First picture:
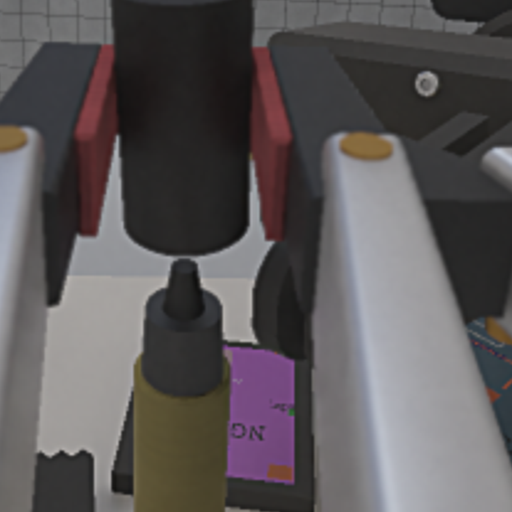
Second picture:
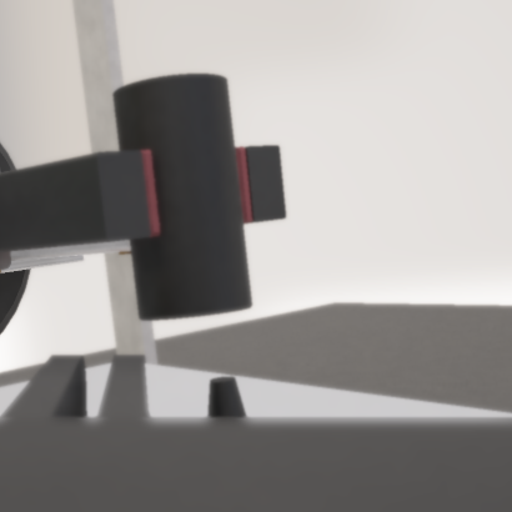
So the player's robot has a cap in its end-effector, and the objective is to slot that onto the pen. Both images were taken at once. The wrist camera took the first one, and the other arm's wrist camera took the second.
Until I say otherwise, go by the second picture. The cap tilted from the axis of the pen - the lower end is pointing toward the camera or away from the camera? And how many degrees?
Toward, 3 degrees

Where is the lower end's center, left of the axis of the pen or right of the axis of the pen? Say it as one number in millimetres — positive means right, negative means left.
-2.8

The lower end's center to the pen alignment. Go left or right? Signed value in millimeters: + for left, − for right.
-2.8

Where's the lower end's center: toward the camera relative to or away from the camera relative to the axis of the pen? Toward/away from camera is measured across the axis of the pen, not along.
Away

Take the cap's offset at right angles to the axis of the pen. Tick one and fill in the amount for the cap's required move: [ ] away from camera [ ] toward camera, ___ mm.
Toward camera, 2.7 mm

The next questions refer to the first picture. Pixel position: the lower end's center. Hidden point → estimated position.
[186, 221]

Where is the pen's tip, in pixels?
[184, 265]

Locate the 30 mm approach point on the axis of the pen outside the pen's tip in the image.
[188, 69]

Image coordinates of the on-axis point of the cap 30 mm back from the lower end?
[182, 8]

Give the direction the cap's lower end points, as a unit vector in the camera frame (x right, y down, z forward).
[0.03, 0.91, 0.41]

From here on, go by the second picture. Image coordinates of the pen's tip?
[222, 379]

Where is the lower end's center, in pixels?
[195, 313]

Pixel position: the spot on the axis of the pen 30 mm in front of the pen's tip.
[198, 172]

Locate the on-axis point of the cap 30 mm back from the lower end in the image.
[172, 110]

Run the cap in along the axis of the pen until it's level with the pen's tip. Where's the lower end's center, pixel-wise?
[203, 377]

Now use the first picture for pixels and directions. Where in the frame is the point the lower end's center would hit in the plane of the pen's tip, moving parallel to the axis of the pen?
[185, 281]

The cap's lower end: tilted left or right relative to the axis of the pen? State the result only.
Right

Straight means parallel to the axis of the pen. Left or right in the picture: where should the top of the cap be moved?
Right
